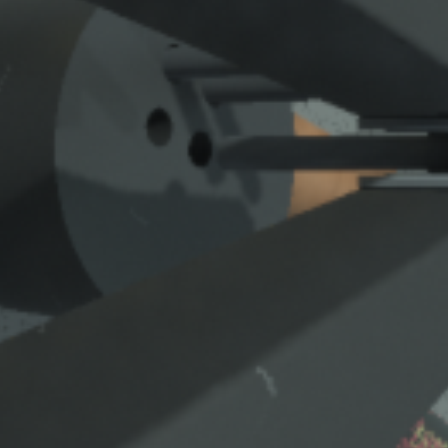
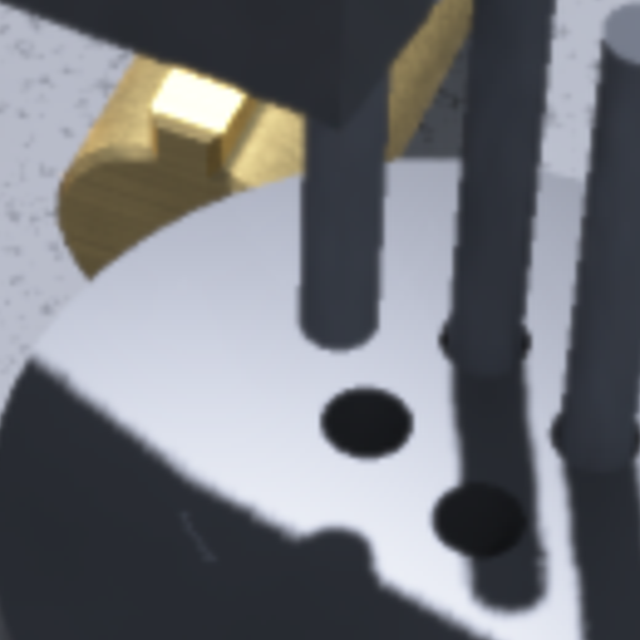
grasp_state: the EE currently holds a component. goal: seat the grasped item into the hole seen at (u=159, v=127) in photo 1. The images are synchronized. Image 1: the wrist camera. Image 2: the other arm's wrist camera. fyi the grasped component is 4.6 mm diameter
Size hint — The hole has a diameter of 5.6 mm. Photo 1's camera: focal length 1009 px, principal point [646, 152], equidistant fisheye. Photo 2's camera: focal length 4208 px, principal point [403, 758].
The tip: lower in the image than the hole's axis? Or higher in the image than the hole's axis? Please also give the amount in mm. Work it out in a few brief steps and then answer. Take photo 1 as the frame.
Tip at [227, 153], hole at [159, 127]
Gap along the axis ≈ 12.9 mm
Pushed straight in, it lands at [158, 153]
Its miss has a component of 26.2 px down in the image
Scale that way ≈ 7.12 px/mm
Offset = 26.2 / 7.12 = 3.7 mm
Answer: lower, 3.7 mm
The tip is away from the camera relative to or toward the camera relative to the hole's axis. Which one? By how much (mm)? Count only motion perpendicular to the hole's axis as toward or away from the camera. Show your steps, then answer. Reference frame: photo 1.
Photo 1: tip at [227, 153], hole at [159, 127]
Photo 2: tip at [338, 320], hole at [366, 422]
Let g be the gap along the axis, d the offset away from photo 1's camera, and s the offset downward in photo 1
s ≈ 3.7 mm
In photo 1 it looks 9.2 mm out along the axis: 0.73 g + 0.68 d - 0.01 s = 9.2
In photo 2 it looks 5.7 mm out along the axis: 0.63 g - 0.34 d - 0.7 s = 5.7
Solving: g = 13.0 mm, d = -0.3 mm
Answer: toward, 0.3 mm
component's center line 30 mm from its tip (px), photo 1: [421, 153]
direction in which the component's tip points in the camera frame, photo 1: [-0.96, 0.00, 0.27]
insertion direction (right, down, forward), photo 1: [-0.96, 0.00, 0.26]
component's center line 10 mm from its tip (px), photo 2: [343, 200]
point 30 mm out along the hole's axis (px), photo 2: [384, 68]
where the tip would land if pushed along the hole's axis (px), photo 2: [332, 463]
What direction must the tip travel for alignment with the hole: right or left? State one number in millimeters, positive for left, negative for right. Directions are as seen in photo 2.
-1.9
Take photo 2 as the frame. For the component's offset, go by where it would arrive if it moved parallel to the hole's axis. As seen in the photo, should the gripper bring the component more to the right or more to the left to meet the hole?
It should bring it more to the right.
